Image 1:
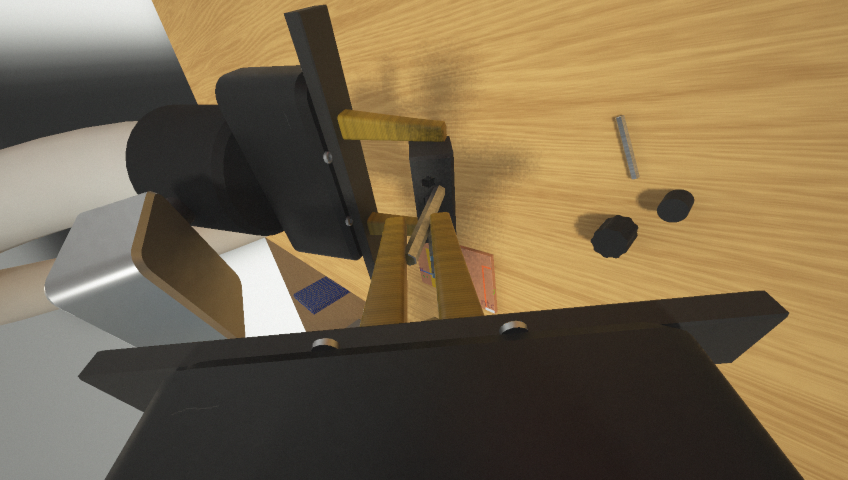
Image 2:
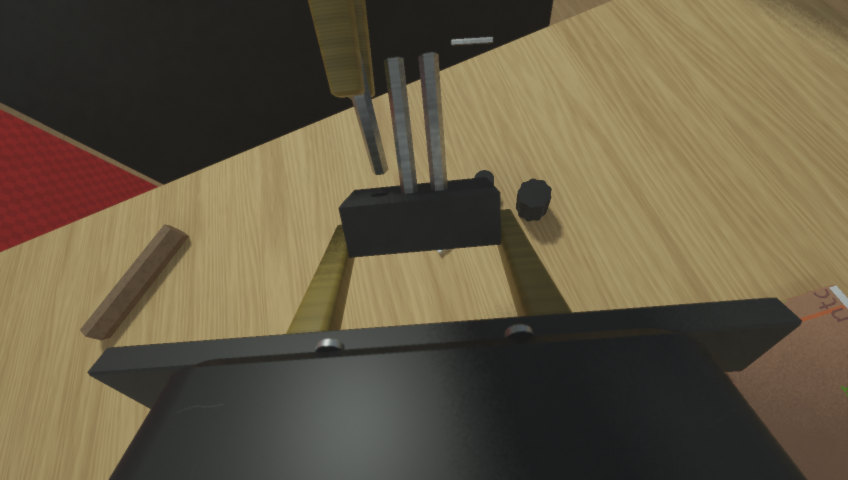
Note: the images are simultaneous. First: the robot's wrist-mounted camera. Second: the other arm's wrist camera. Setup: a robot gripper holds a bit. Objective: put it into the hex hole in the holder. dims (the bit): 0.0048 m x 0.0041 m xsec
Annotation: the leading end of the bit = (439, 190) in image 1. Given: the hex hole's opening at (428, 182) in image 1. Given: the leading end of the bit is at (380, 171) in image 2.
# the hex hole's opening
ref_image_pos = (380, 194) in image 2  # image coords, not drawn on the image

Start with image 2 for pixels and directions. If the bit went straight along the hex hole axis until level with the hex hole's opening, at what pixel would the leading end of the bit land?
(383, 190)
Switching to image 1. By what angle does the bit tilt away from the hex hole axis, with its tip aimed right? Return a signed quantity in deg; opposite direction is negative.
17
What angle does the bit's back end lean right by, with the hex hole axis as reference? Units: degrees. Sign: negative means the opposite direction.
-17
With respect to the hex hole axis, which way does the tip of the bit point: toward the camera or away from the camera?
Away
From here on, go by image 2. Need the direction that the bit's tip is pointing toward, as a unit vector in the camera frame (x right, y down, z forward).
[0.14, 0.75, 0.64]
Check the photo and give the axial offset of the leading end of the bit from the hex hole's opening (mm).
5.5 mm
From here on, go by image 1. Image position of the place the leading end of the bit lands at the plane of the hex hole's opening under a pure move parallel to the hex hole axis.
(438, 182)
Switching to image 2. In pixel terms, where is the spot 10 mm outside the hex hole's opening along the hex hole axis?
(374, 157)
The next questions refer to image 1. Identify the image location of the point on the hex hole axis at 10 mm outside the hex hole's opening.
(430, 197)
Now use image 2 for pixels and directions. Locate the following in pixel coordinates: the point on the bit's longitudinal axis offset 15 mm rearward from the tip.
(366, 118)
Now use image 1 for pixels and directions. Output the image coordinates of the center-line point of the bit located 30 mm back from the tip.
(416, 241)
